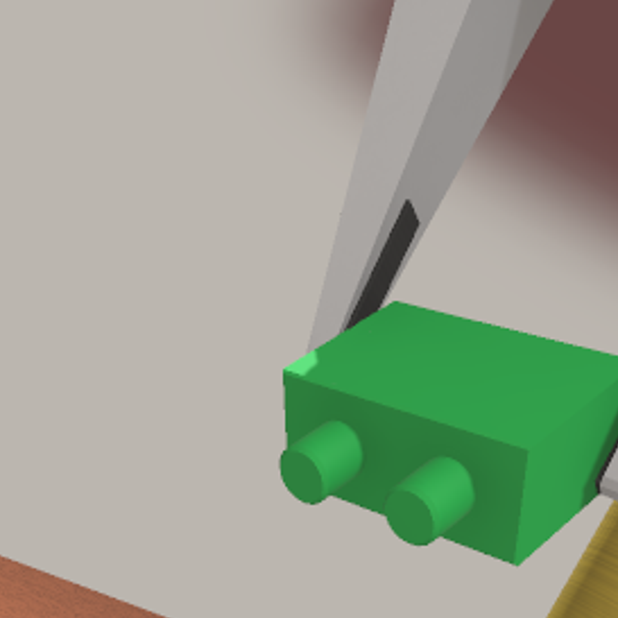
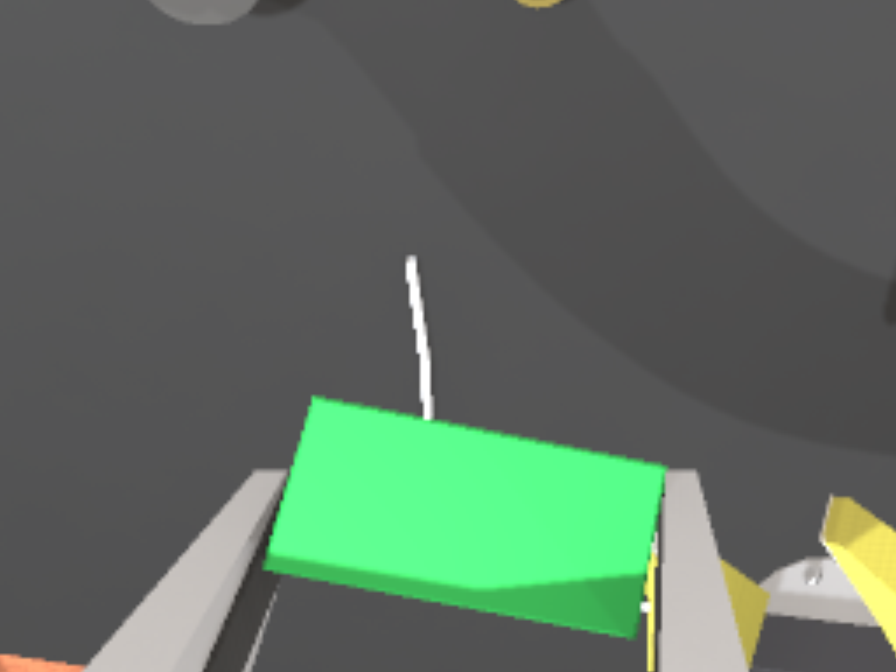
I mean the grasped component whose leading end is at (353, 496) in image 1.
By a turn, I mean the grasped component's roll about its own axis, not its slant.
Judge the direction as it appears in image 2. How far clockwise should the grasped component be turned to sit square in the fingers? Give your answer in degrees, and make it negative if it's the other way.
-10
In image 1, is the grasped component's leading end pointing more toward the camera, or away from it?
Toward
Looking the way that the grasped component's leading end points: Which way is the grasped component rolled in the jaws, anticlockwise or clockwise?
Clockwise
